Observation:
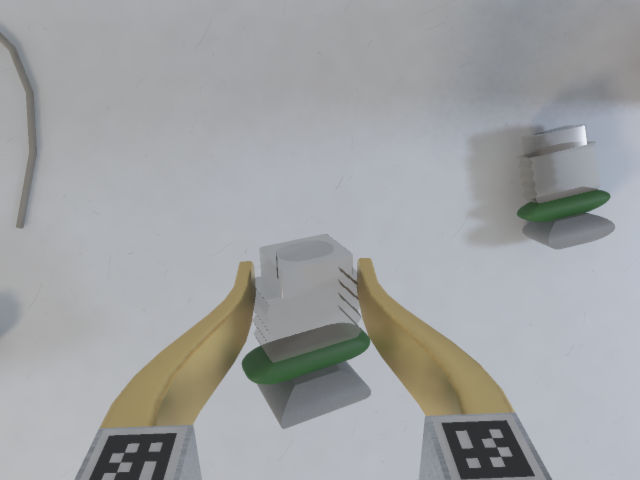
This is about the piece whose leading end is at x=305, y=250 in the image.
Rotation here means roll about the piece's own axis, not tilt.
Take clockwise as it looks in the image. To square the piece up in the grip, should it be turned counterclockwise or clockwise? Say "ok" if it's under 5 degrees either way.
clockwise

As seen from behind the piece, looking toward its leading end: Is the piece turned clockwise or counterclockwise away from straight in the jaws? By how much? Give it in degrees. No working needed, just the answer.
24 degrees clockwise

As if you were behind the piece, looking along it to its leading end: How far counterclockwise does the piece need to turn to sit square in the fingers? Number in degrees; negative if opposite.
24
